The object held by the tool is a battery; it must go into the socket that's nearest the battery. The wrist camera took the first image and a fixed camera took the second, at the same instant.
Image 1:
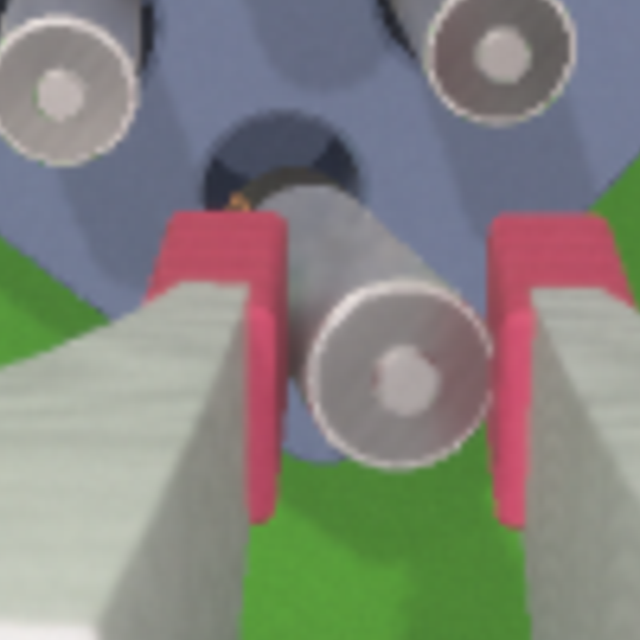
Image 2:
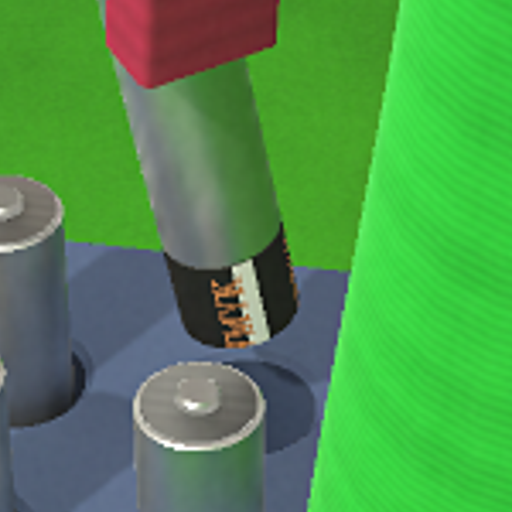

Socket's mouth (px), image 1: [282, 196]
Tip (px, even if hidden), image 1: [290, 235]
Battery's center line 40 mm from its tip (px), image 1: [389, 359]
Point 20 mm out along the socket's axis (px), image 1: [298, 283]
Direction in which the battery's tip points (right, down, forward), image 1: [-0.12, -0.21, 0.97]
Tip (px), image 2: [240, 311]
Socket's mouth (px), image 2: [245, 401]
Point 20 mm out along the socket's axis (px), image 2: [244, 228]
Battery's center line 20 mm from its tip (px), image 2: [197, 132]
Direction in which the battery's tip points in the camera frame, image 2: [0.16, 0.72, 0.67]
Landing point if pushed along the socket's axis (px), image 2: [241, 402]
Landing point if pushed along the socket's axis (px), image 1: [282, 191]
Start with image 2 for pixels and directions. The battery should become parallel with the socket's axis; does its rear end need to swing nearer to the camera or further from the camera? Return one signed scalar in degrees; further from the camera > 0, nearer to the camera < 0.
0.8
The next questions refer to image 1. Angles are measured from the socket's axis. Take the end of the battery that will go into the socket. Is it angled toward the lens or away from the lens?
Away from the lens
